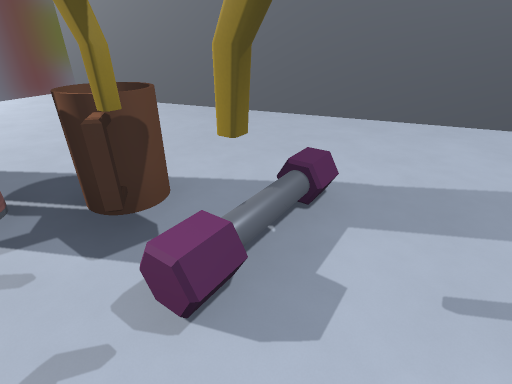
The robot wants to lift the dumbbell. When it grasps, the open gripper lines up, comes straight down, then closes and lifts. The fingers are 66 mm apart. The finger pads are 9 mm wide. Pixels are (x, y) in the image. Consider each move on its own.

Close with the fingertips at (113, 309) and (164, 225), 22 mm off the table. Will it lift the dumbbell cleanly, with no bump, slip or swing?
No.

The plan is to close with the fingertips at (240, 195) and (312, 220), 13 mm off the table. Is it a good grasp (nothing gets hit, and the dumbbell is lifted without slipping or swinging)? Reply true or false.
true

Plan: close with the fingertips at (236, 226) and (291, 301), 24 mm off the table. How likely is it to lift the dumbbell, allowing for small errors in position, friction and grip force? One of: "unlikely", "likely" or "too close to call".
unlikely
